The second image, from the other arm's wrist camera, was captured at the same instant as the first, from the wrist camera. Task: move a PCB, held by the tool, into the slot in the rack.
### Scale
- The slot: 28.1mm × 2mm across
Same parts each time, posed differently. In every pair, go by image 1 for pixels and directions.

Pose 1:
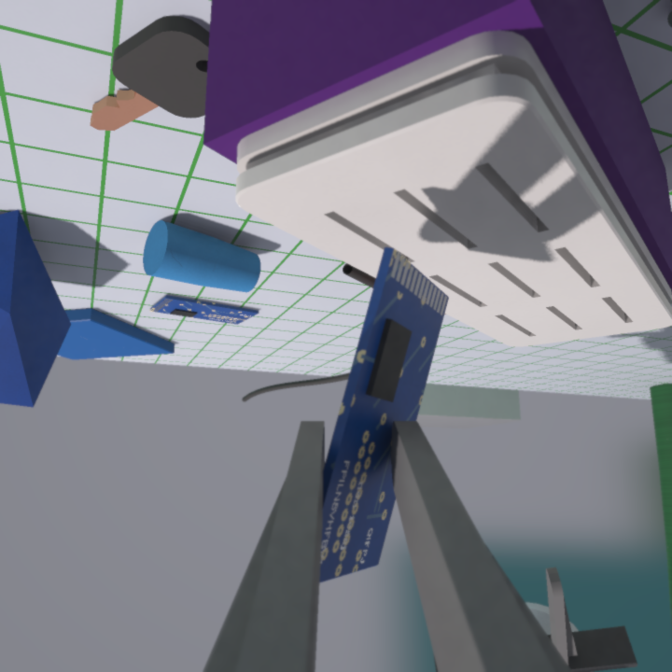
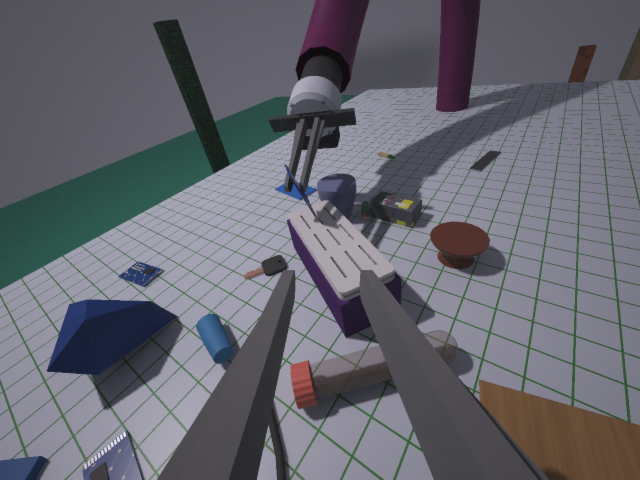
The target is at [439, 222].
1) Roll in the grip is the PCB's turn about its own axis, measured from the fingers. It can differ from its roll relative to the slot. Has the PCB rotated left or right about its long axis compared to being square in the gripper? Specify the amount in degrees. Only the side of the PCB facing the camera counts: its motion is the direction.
left, 28°

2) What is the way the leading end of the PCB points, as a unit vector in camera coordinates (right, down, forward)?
[0.27, -0.96, 0.09]

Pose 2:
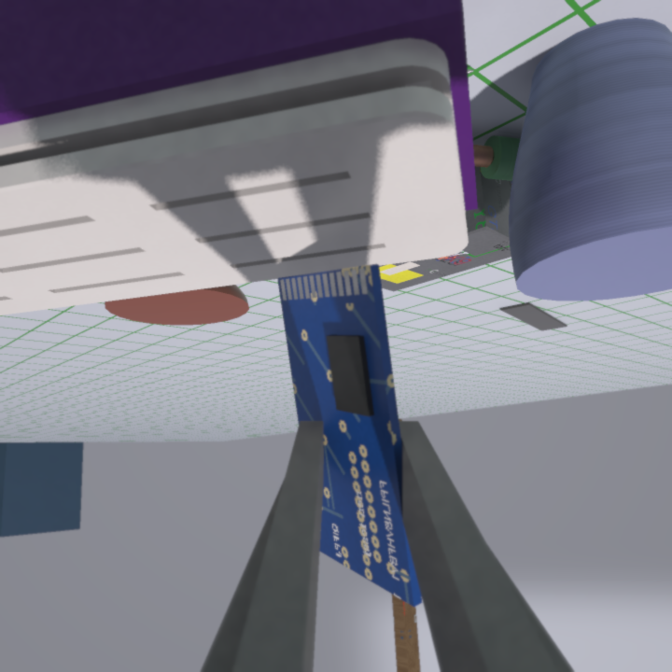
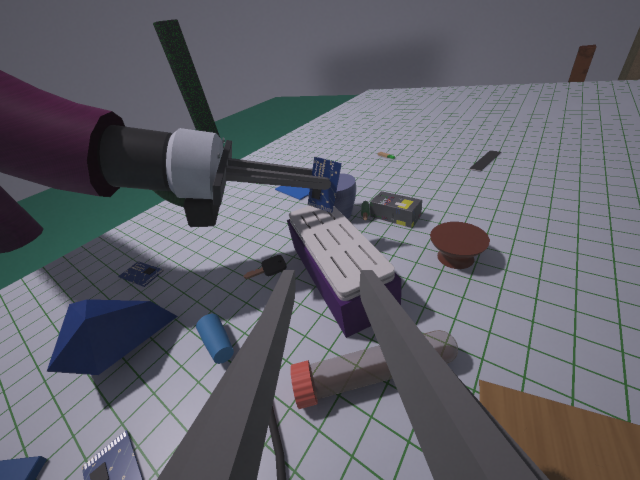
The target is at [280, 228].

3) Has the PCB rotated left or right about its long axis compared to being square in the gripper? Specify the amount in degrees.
right, 33°

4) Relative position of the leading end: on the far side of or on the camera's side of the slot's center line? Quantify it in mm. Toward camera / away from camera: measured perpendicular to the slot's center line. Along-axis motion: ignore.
far side, 3.8 mm

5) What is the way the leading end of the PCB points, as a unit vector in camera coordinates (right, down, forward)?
[-0.13, -0.99, -0.10]

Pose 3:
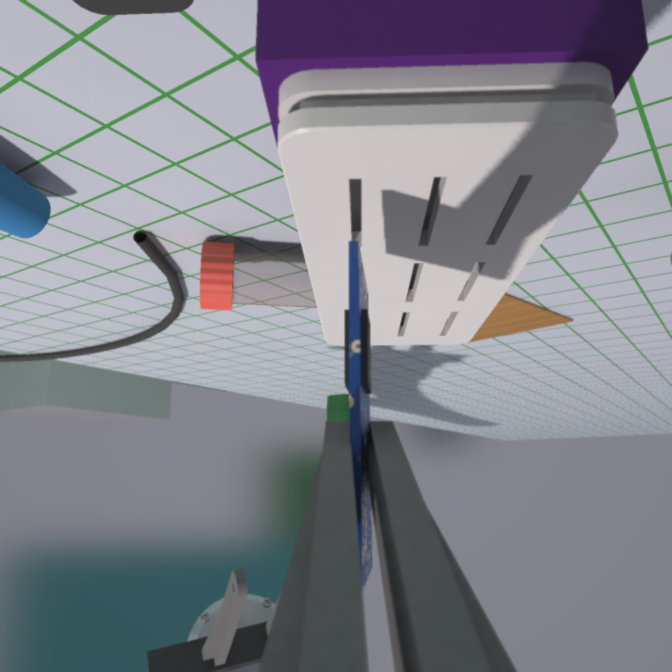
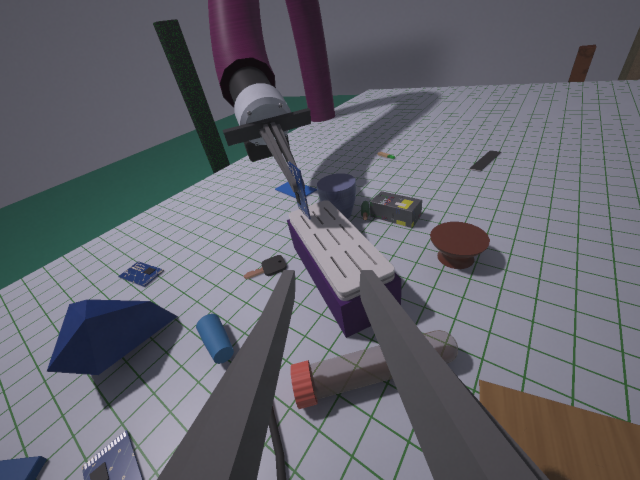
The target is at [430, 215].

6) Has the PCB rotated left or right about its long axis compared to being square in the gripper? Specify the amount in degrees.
left, 6°

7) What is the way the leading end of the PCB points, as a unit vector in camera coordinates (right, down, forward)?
[0.00, -0.97, 0.24]

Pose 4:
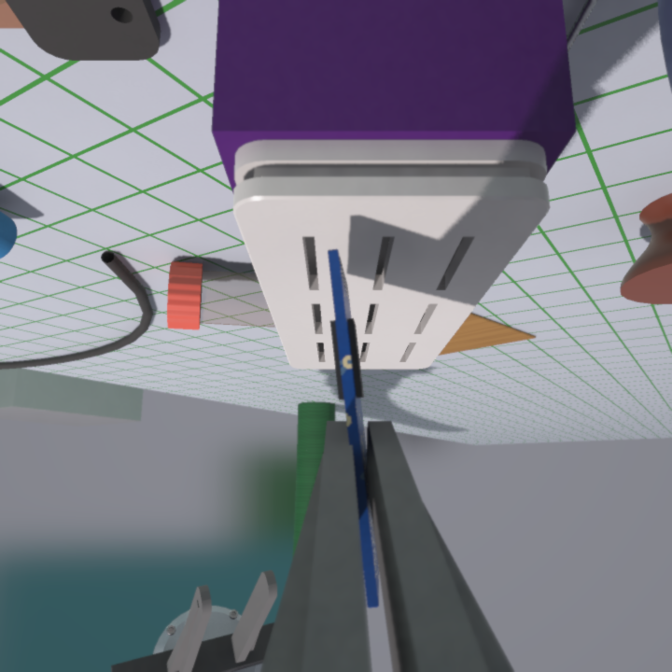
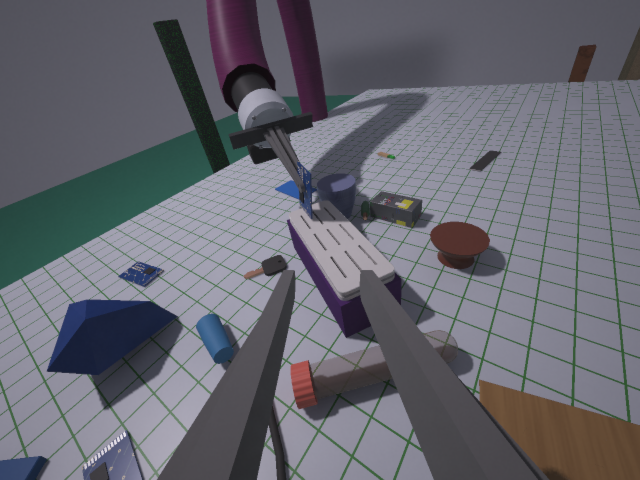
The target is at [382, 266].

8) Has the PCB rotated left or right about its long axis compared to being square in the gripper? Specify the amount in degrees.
left, 4°

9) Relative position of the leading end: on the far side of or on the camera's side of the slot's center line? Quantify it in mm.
camera's side, 10.9 mm

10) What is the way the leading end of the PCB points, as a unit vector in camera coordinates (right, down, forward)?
[-0.11, -0.99, 0.11]

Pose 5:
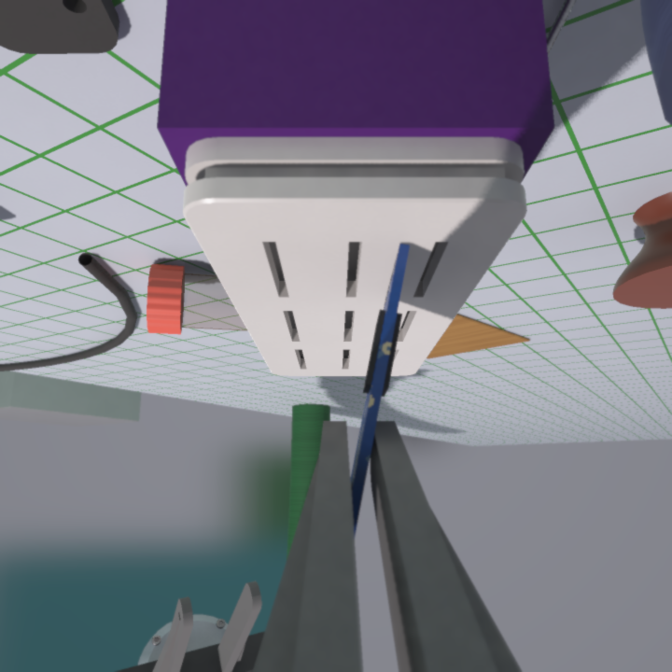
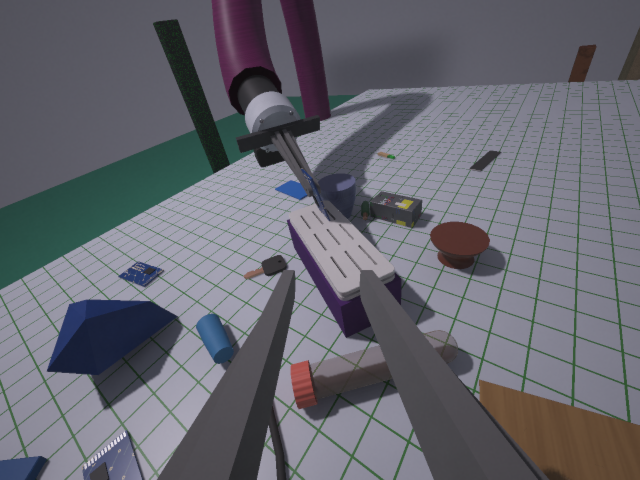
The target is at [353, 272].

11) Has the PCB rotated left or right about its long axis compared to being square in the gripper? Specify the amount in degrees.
0°

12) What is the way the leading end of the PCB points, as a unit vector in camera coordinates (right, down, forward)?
[0.20, -0.95, 0.24]

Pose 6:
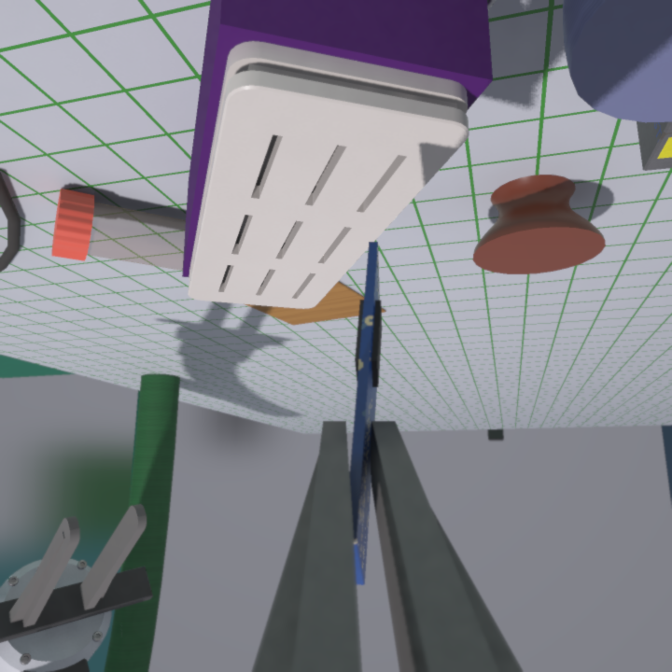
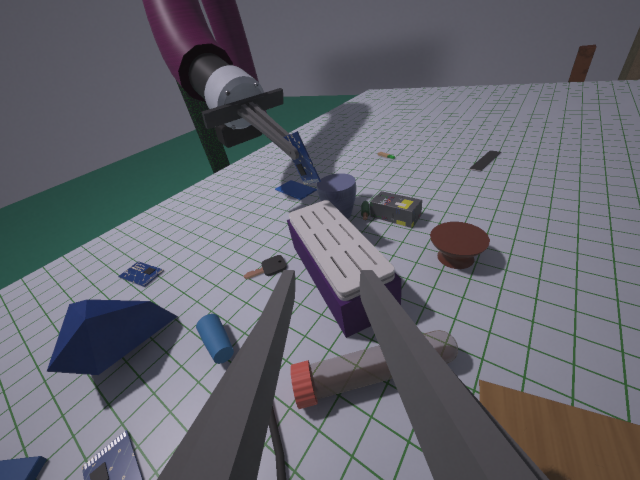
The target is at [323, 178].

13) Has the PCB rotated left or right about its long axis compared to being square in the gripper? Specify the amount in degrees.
left, 4°

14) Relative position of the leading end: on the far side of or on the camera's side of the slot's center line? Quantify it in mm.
camera's side, 13.2 mm

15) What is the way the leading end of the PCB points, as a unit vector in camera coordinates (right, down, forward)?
[0.09, -0.83, 0.54]
